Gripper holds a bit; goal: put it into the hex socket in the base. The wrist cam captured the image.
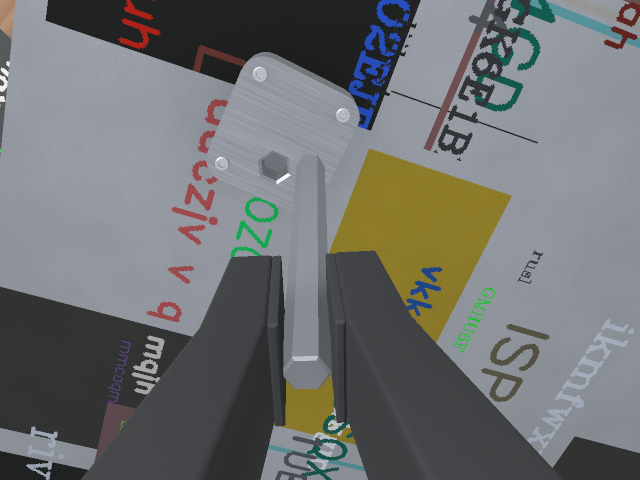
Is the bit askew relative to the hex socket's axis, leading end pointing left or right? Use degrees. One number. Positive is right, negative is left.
0

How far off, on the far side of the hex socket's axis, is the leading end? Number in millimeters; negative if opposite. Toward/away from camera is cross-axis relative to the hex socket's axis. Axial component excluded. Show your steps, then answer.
Leading end at x=310, y=165, hex socket at x=274, y=167
Gap along the axis ≈ 11.9 mm
Pushed straight in, it lands at x=310, y=154
Its miss has a component of 16.4 px toward the camera
Scale that way ≈ 3.13 px/mm
Offset = 16.4 / 3.13 = 5.2 mm
So: -5.2

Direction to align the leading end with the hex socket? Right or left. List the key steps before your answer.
Leading end at x=310, y=165, hex socket at x=274, y=167
Gap along the axis ≈ 11.9 mm
Pushed straight in, it lands at x=310, y=154
Its miss has a component of 34.4 px right
Scale that way ≈ 3.24 px/mm
Offset = 34.4 / 3.24 = 10.6 mm
So: left

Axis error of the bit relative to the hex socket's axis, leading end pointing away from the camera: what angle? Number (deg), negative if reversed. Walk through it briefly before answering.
If it were straight, the bit would be seen about 17° from end-on
It's seen about 23° from end-on
Its rear end leans 23 - 17 = 6° away from the camera, so its leading end points toward the camera
So: -6

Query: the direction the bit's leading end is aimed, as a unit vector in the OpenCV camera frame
[-0.01, -0.52, 0.85]

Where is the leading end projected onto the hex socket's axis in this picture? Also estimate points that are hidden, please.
x=272, y=179
